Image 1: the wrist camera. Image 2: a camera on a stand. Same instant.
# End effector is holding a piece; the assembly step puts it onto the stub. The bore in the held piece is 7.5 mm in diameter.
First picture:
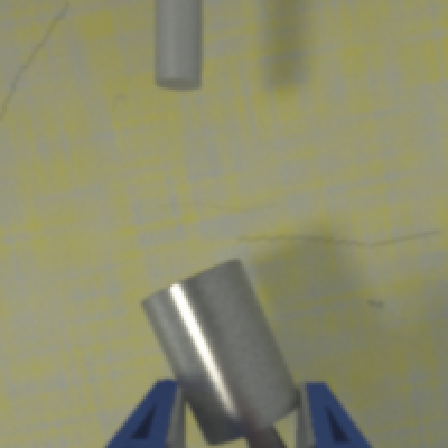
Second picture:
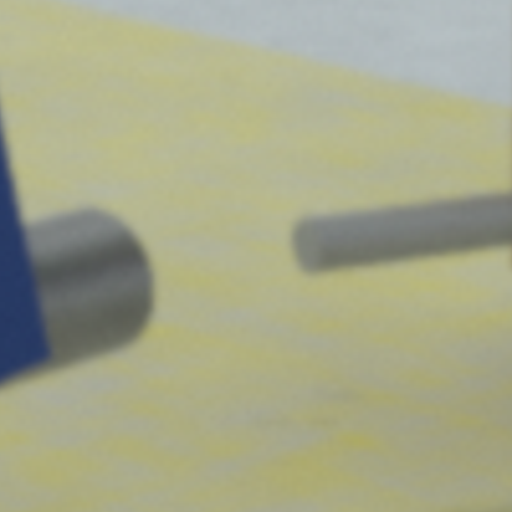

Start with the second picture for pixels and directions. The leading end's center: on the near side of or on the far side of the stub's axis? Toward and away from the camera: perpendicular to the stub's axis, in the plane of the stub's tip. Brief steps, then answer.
The second picture: leading end at x=97, y=279, stub at x=306, y=245
The first picture: leading end at x=189, y=279, stub at x=178, y=84
Let g be the gap along the axis, d the offset away from the second picture's camera, and s the offset downward in the second picture
s ≈ 0.7 mm
In the second picture it looks 24.4 mm out along the axis: 0.88 g + 0.47 d = 24.4
In the first picture it looks 1.7 mm across the axis (right is positive): -0.93 d + 0.38 s = 1.7
Solving: g = 28.6 mm, d = -1.5 mm
Answer: near side
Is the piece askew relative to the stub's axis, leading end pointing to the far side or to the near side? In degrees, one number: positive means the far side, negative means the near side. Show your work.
If it were straight, the piece would be seen about 66° from end-on
It's seen about 42° from end-on
Its rear end leans 66 - 42 = 24° to the near side, so its leading end points to the far side
Answer: 24
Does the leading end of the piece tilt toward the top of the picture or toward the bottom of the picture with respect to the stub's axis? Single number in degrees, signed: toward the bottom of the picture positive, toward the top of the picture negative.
-6
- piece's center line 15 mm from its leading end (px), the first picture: x=229, y=366
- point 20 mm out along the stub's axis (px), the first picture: x=178, y=223
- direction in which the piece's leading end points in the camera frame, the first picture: [-0.41, -0.90, -0.17]
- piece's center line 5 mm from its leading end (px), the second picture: x=70, y=288
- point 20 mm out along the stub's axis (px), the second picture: x=156, y=265
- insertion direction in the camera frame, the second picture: [0.84, -0.15, 0.51]
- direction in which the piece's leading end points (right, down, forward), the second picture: [0.53, -0.24, 0.81]
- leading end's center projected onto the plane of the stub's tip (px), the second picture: x=313, y=250
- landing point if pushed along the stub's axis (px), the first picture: x=190, y=85
